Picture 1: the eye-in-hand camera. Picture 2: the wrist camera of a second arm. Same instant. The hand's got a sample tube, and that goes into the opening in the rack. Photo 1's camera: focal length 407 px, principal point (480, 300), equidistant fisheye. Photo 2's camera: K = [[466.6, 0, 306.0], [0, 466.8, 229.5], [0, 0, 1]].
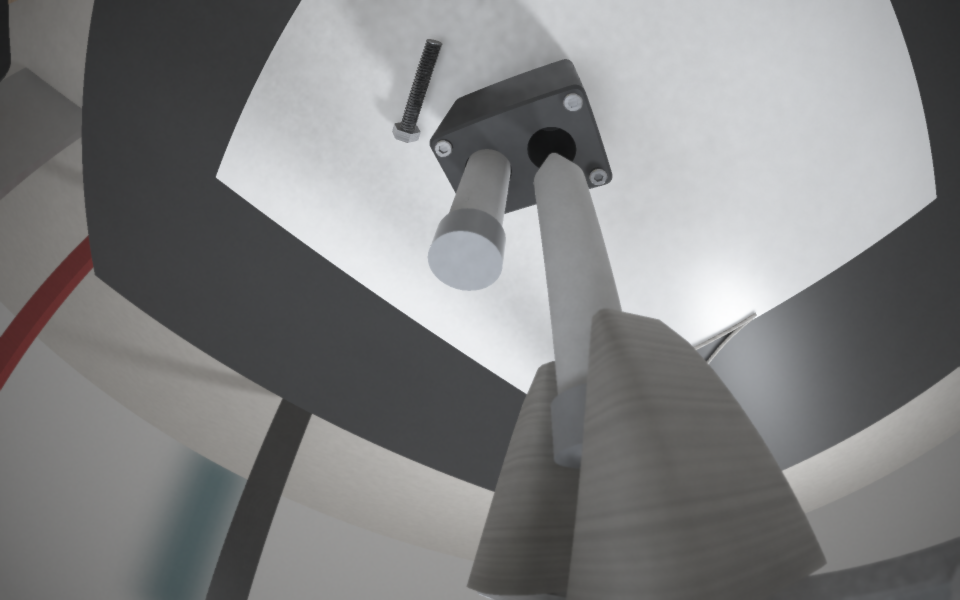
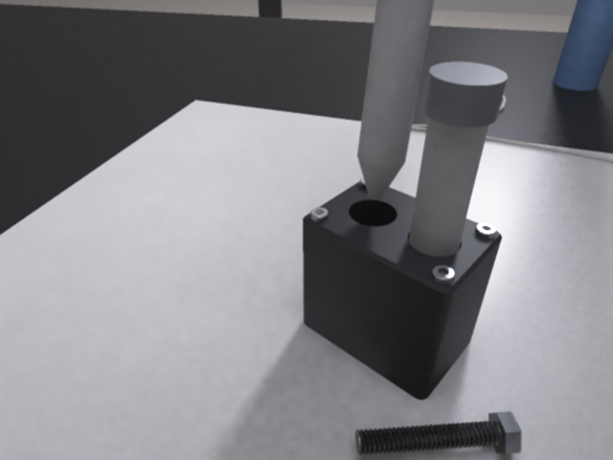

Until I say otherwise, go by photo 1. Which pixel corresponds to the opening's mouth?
(551, 149)
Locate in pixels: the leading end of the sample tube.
(553, 157)
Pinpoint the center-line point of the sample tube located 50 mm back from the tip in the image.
(575, 257)
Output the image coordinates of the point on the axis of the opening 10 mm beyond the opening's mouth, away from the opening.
(552, 160)
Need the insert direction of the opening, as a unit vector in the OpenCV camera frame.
[0.13, -0.69, 0.72]
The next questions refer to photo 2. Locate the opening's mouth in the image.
(372, 212)
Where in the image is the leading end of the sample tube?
(375, 198)
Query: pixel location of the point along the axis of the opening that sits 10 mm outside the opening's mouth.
(375, 189)
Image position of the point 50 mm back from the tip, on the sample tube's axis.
(397, 53)
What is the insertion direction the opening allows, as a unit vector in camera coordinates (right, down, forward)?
[0.00, 0.81, 0.59]
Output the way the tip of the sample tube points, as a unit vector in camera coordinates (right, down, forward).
[-0.07, 0.89, 0.46]
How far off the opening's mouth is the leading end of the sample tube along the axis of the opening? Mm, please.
6 mm
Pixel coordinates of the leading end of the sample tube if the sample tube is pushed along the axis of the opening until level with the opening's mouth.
(373, 211)
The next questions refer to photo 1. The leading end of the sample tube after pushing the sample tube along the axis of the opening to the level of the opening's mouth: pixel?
(553, 151)
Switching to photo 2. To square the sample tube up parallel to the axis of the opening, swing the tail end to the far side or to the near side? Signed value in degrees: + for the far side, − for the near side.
-9
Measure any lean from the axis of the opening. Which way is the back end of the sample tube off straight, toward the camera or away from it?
Away from the camera, by 9°.
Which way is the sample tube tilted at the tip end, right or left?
Left
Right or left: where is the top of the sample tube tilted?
right
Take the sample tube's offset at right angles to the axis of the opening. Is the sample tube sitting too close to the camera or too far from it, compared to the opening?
Too far
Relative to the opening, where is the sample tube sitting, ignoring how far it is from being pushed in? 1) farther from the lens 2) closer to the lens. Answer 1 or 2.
1
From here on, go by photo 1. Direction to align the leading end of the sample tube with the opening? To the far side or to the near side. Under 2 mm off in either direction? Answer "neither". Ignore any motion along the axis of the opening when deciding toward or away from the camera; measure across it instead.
neither
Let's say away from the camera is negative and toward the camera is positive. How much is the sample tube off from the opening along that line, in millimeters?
-1 mm
